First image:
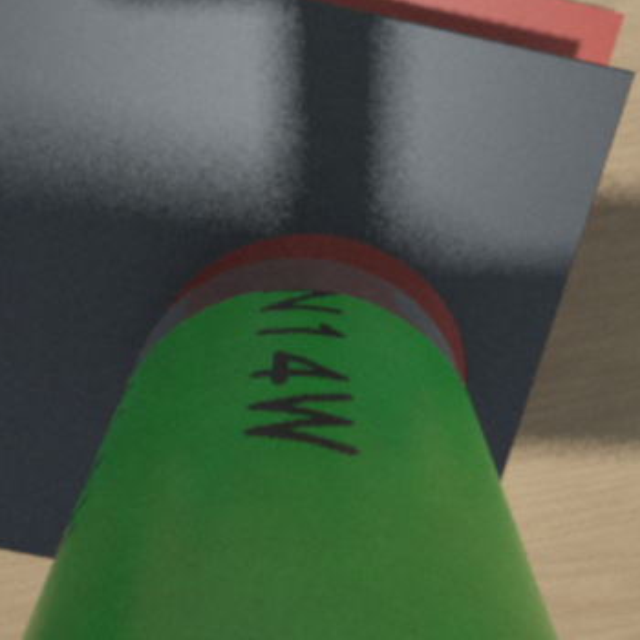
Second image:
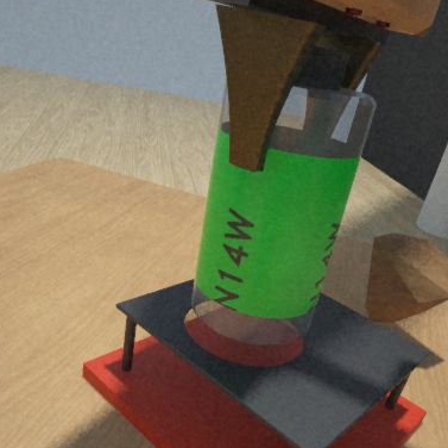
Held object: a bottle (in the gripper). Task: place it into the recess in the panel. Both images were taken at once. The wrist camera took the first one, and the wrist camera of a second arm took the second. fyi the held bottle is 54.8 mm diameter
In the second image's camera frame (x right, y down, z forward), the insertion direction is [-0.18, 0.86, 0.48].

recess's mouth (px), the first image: [307, 386]
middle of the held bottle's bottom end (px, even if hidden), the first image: [296, 407]
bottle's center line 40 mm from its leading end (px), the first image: [292, 581]
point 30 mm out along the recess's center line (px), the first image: [309, 489]
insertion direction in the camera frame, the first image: [0.01, -0.27, 0.96]
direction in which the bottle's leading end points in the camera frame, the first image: [0.02, -0.29, 0.96]
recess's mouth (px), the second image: [244, 327]
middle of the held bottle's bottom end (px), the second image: [250, 312]
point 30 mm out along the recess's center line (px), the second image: [258, 269]
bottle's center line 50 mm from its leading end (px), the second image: [273, 208]
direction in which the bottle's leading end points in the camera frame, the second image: [-0.16, 0.87, 0.47]
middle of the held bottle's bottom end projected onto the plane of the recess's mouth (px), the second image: [246, 325]
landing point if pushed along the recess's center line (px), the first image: [296, 386]
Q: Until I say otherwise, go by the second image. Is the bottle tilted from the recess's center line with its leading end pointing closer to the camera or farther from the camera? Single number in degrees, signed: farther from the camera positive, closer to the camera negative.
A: -1
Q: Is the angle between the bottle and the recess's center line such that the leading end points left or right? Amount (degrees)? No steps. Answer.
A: right, 1 degree
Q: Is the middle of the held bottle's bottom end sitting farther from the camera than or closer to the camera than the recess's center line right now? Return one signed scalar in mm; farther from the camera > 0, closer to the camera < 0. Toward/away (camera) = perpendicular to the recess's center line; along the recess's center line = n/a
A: 1.8
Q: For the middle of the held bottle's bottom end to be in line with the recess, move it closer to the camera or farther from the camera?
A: closer
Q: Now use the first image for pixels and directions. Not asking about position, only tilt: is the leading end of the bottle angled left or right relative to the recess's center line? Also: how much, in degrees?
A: 0 degrees
